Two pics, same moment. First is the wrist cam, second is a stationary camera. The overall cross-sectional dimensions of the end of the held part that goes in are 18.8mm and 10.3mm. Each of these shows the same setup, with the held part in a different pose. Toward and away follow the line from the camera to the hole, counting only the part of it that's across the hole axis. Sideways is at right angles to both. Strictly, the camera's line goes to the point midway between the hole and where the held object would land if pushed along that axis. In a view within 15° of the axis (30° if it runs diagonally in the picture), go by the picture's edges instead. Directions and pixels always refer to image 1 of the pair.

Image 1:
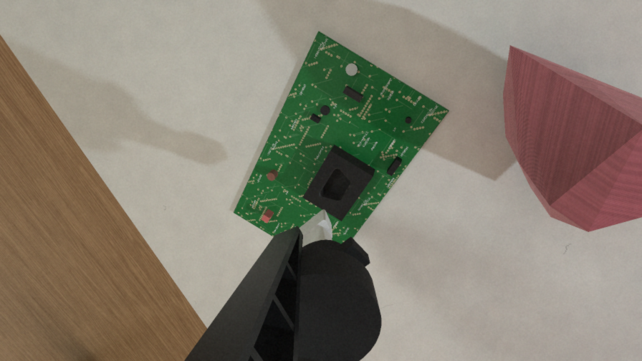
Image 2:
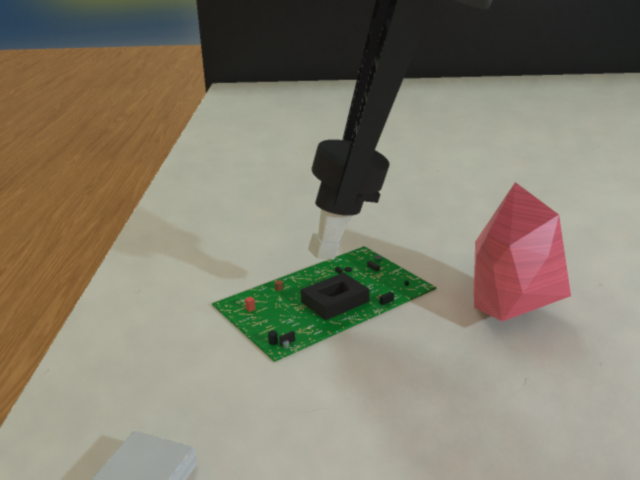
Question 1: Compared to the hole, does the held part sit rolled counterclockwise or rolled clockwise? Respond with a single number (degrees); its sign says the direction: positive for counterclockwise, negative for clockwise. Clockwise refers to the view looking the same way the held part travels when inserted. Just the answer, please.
-20
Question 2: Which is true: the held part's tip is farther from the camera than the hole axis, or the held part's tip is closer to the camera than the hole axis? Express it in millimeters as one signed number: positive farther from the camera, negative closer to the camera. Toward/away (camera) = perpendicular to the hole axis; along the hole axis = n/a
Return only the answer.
9.0
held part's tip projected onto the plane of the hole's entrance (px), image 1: [329, 199]

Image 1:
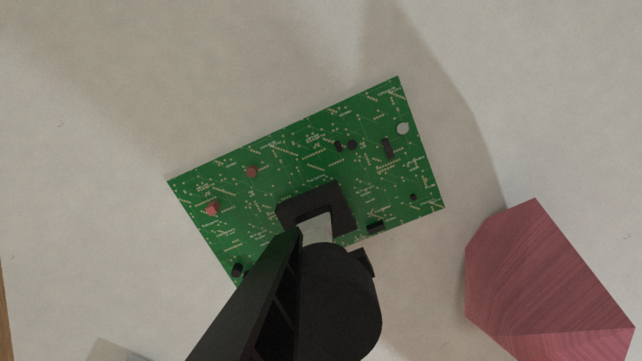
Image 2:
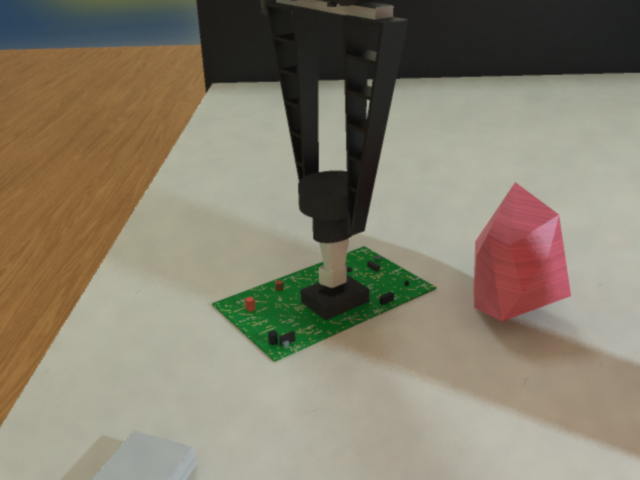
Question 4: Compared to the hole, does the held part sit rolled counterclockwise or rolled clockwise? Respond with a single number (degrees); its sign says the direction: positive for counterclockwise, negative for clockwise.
0
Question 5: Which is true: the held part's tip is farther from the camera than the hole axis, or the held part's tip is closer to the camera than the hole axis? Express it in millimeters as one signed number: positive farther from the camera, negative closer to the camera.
0.0
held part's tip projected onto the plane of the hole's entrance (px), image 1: [316, 220]
